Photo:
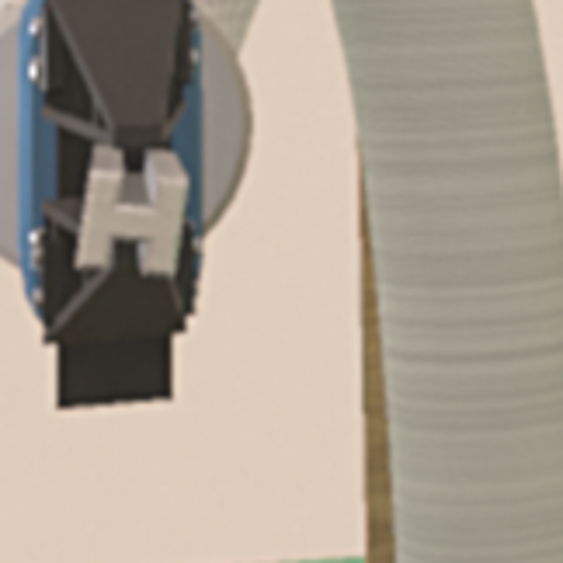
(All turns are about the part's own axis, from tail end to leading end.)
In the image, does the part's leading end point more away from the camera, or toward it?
Toward
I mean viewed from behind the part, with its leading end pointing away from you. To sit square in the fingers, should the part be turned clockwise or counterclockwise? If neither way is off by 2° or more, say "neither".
Clockwise
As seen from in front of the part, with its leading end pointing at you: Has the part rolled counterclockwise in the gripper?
No
